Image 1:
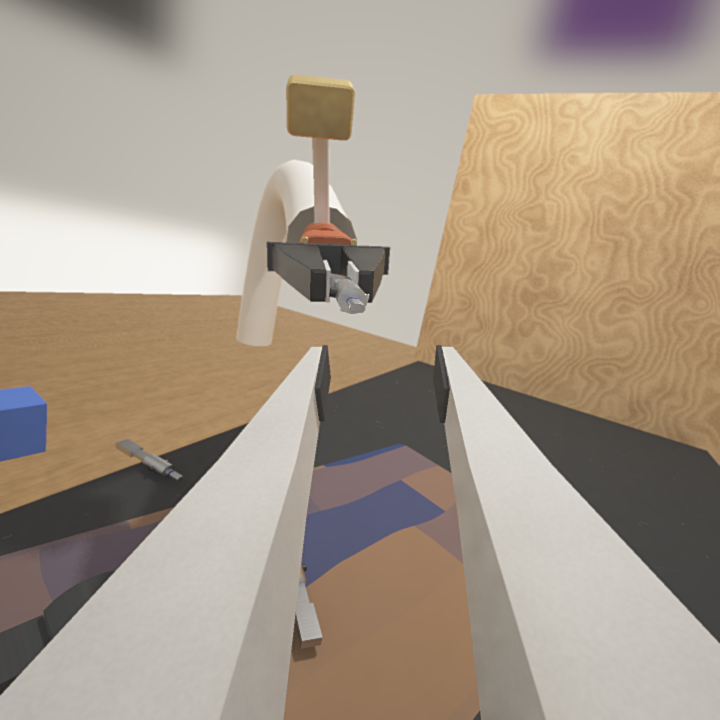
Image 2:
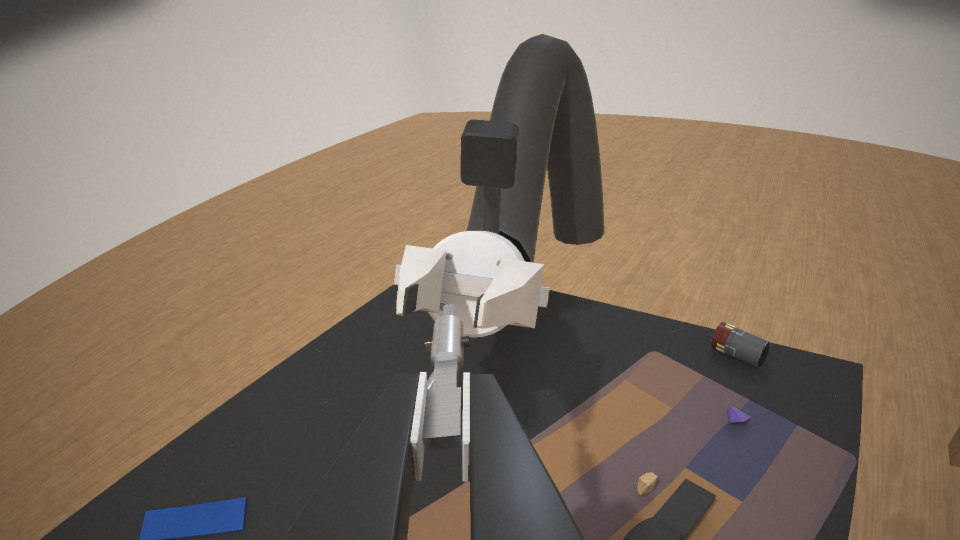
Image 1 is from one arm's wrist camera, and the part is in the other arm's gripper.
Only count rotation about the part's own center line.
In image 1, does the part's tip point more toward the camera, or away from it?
toward

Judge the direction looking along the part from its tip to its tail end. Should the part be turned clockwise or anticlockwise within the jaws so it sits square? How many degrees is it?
anticlockwise, 9°
